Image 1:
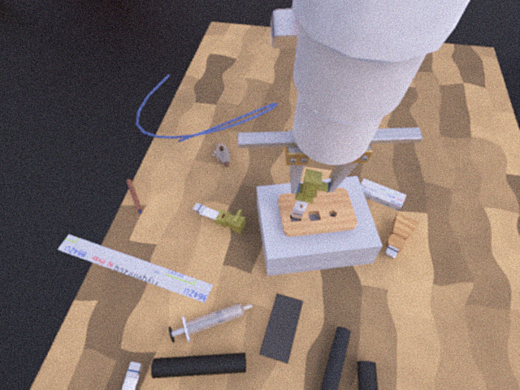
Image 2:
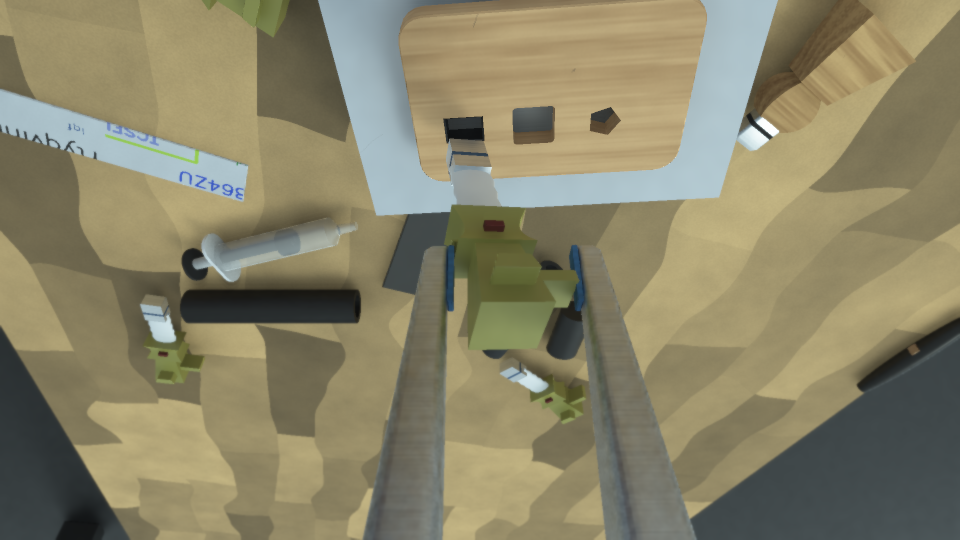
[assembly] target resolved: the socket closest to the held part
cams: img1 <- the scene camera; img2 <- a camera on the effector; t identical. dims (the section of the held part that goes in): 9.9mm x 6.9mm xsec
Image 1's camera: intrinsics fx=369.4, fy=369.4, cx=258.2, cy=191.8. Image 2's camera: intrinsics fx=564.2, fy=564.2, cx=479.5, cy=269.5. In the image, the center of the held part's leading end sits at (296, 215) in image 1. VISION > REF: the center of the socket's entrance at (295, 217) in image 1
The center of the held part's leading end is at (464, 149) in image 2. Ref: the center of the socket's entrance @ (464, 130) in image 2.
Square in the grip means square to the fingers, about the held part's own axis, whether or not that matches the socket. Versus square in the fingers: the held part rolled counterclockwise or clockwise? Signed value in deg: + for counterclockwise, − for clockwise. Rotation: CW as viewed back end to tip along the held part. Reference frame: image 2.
-11
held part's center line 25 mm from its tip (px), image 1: (302, 201)
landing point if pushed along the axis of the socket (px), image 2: (464, 134)
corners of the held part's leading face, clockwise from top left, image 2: (449, 138), (482, 140), (478, 160), (446, 158)

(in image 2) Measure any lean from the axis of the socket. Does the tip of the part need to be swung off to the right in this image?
Yes.

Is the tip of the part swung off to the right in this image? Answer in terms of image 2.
No.
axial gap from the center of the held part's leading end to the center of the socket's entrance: 7.5 mm
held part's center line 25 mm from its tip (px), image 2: (478, 204)

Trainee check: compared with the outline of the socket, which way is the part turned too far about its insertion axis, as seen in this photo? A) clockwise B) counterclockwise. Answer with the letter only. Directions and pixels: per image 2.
A

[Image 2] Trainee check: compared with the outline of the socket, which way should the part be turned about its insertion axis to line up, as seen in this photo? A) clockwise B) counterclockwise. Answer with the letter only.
B
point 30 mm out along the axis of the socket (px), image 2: (461, 195)

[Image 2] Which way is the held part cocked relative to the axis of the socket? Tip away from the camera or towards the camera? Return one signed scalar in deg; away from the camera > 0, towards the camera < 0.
1
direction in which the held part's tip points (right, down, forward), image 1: [-0.16, 0.59, 0.79]

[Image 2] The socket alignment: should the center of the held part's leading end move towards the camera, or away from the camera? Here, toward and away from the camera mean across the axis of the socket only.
towards

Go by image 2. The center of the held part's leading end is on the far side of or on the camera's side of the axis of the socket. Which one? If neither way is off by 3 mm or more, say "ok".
ok
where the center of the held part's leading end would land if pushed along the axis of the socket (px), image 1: (295, 219)
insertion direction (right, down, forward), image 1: [0.01, 0.59, 0.81]
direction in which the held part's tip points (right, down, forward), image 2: [-0.17, -0.71, 0.68]
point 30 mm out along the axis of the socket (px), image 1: (297, 201)
